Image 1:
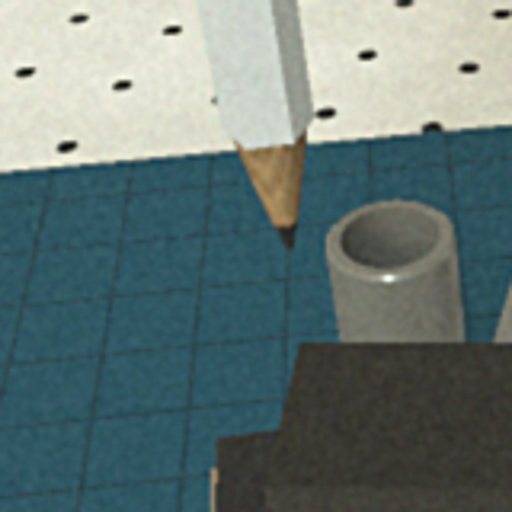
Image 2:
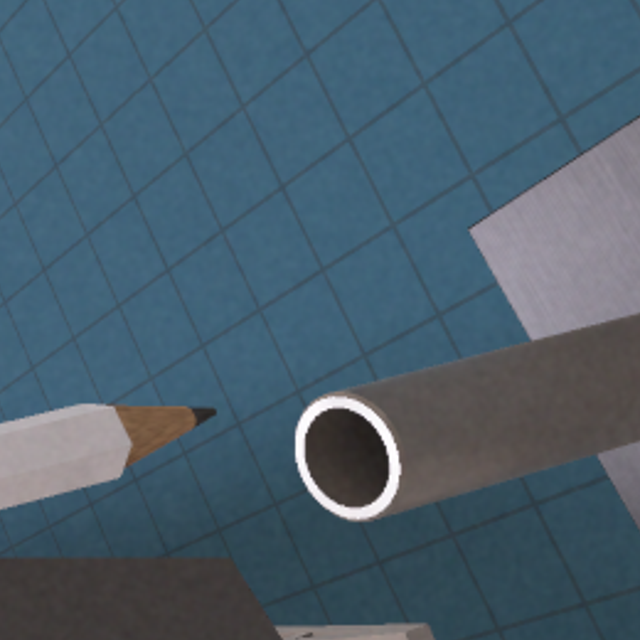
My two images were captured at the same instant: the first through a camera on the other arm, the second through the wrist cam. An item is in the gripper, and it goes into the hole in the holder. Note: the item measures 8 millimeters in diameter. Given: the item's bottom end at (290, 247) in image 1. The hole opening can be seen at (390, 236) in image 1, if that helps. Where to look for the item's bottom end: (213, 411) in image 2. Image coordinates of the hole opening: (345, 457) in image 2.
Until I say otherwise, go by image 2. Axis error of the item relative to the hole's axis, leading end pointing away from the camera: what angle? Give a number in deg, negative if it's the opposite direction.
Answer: 0
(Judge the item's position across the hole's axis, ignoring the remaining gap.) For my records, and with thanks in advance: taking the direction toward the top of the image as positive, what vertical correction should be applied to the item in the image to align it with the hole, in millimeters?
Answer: -7.5 mm
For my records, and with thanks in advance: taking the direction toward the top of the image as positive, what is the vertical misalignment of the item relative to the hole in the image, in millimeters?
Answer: +7.5 mm
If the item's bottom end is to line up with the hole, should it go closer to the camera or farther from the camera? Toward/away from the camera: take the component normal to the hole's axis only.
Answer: Closer
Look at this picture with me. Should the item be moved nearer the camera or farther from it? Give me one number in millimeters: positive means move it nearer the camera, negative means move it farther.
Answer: +8.5 mm
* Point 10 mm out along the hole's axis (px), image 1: (379, 152)
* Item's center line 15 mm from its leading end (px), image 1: (266, 110)
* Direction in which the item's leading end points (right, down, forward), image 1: [0.03, 0.79, 0.61]
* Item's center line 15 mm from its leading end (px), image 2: (91, 442)
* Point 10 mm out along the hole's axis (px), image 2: (263, 480)
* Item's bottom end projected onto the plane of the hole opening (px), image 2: (255, 400)
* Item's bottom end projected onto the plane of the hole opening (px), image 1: (297, 293)
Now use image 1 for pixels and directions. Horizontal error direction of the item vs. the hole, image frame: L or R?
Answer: L
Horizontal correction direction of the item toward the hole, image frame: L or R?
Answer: R
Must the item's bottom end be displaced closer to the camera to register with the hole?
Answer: No
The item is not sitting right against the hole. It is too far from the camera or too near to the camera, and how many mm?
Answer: Too near to the camera, by 6.5 mm.
